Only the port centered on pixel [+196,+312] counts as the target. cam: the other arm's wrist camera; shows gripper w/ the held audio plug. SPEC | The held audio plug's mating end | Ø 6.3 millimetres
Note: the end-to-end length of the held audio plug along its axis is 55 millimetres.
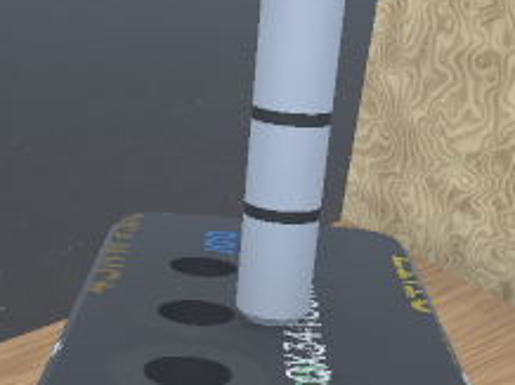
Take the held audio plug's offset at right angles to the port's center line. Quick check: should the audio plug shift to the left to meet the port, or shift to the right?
It should shift to the left.

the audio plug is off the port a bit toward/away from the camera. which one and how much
toward, 2 mm

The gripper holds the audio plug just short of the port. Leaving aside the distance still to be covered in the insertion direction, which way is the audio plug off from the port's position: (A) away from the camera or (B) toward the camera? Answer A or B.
B

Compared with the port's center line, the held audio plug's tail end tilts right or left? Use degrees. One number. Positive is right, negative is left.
0

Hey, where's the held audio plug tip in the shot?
[271, 317]

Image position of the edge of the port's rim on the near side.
[194, 325]

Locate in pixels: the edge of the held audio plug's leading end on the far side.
[271, 309]

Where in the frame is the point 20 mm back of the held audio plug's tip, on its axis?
[295, 73]

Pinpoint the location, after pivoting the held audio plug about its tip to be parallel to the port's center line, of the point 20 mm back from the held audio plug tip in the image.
[295, 73]

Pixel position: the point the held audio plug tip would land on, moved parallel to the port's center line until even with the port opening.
[270, 325]

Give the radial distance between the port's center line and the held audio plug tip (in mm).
7 mm
